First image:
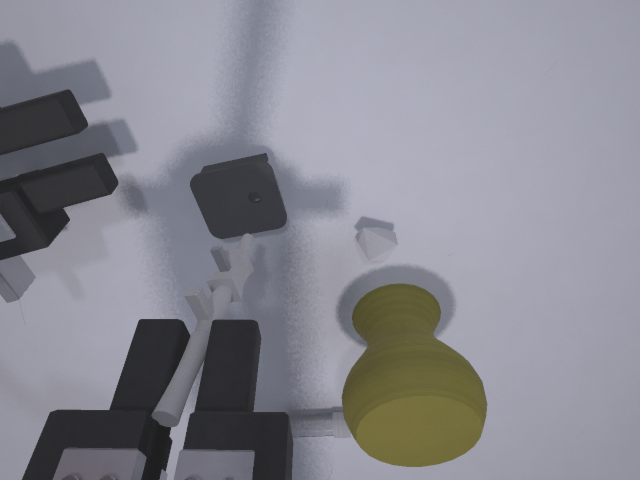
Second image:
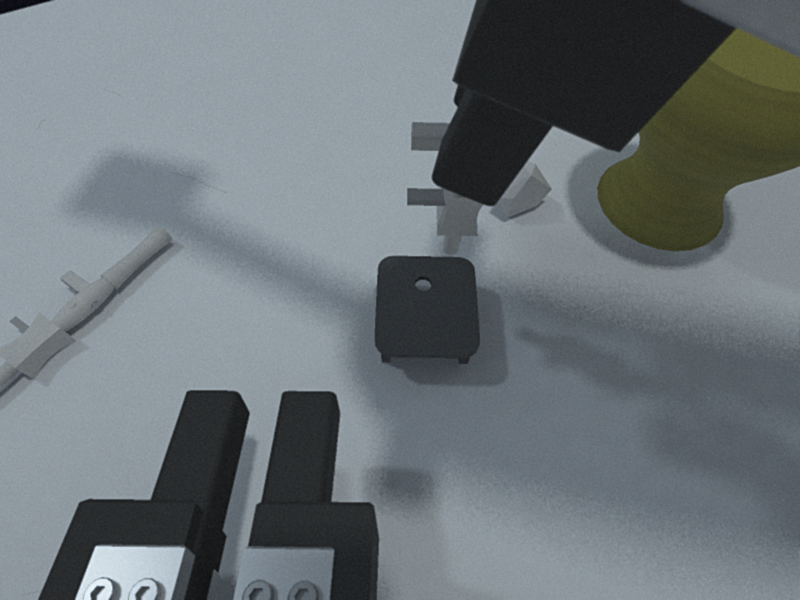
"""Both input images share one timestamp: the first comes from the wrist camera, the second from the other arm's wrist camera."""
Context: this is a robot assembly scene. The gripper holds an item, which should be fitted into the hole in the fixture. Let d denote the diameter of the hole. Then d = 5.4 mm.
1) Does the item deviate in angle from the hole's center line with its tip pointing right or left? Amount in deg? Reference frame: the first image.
5° right
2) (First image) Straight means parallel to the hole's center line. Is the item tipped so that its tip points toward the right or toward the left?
Its tip points toward the right.
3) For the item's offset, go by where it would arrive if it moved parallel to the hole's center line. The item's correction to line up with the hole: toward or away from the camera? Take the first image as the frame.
Toward
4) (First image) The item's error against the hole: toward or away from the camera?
Away
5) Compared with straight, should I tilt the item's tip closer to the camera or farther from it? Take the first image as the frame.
Farther from the camera.
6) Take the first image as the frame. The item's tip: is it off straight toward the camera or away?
Toward, by 4°.
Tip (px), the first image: (248, 238)
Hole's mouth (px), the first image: (254, 197)
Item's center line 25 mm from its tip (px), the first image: (229, 279)
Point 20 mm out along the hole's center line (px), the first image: (247, 221)
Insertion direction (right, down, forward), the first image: [0.03, -0.56, 0.83]
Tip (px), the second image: (450, 248)
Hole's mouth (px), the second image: (423, 283)
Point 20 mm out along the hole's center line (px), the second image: (427, 247)
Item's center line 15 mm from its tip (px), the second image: (457, 219)
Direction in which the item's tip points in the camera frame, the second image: [-0.02, 0.40, 0.92]
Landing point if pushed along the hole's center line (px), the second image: (443, 287)
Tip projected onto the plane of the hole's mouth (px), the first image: (256, 211)
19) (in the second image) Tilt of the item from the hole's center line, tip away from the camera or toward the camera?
Away
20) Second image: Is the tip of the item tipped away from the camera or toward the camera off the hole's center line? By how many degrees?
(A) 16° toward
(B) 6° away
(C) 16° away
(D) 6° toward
B
